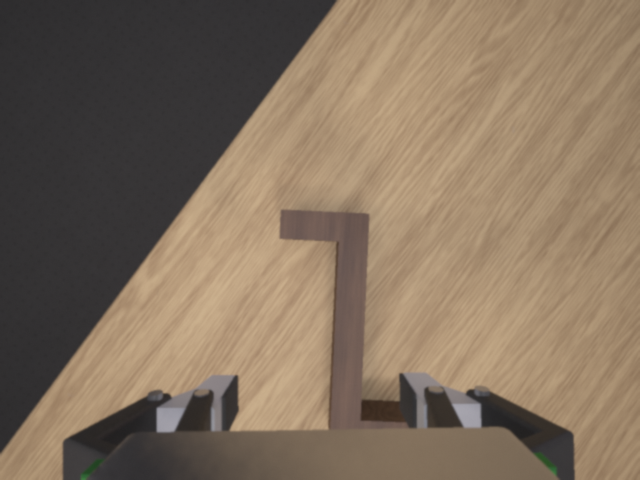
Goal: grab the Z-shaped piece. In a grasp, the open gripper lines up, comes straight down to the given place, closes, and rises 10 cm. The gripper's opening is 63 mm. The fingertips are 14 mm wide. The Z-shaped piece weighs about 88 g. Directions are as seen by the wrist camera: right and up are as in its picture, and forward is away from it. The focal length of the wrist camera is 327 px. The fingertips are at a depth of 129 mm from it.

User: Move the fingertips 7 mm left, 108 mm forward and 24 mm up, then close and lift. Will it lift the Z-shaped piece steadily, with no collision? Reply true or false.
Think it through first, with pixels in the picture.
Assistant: Open fingertips: (265, 290) and (353, 289)
Their height above the table: 15 mm
Way in: a finger hits the Z-shaped piece at (355, 282).
Answer: false

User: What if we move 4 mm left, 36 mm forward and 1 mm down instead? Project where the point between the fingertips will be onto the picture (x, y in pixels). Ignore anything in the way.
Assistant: (312, 359)

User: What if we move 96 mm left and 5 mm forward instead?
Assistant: (82, 386)

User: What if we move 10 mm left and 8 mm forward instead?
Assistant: (295, 382)

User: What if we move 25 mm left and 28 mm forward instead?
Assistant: (267, 364)

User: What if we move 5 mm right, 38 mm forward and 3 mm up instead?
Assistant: (329, 350)

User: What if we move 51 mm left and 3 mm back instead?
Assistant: (185, 395)

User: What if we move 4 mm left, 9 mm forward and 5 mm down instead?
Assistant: (310, 394)

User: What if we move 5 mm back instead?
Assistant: (319, 397)
